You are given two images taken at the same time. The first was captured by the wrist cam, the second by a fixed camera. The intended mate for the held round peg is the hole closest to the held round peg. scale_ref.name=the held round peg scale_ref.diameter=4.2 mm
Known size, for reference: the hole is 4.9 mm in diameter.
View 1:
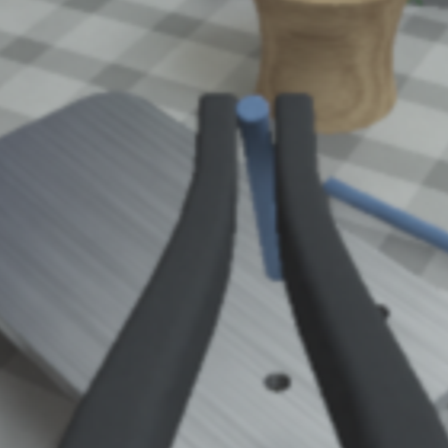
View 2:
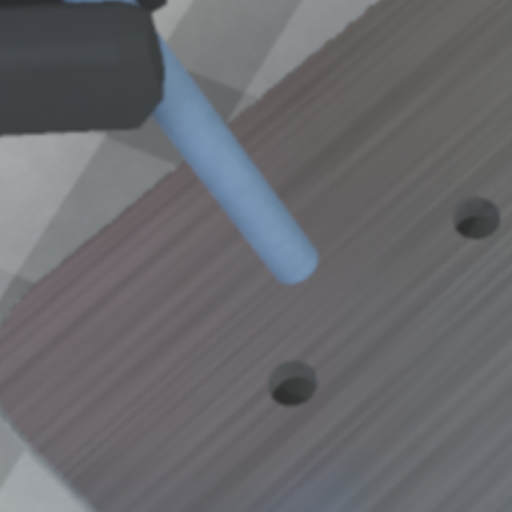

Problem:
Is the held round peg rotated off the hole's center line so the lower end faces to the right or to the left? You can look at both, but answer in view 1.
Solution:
Right
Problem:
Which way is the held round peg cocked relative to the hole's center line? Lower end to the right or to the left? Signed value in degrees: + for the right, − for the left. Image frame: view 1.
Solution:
5.1
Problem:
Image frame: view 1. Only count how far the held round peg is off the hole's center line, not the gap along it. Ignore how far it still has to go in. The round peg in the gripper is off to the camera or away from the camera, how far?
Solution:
Away from the camera, 3 mm.
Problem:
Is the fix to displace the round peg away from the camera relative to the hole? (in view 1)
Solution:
No
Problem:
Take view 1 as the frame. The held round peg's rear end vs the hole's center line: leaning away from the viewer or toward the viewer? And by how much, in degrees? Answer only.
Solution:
Toward, 17.4°
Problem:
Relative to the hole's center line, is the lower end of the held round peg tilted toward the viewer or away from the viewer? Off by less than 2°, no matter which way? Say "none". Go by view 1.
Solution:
Away
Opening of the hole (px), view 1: (277, 382)
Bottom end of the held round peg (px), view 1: (277, 271)
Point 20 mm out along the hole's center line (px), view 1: (278, 298)
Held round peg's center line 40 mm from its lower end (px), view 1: (253, 118)
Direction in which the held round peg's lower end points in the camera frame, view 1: [0.10, 0.61, 0.79]
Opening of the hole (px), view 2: (292, 383)
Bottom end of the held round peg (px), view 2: (296, 264)
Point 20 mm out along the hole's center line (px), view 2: (270, 286)
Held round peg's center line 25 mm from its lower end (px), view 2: (172, 98)
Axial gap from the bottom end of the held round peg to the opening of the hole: 23 mm
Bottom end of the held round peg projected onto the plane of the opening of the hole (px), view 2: (320, 380)
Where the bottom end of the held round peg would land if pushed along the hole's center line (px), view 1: (276, 371)
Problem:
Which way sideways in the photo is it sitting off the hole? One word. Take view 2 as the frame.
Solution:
right
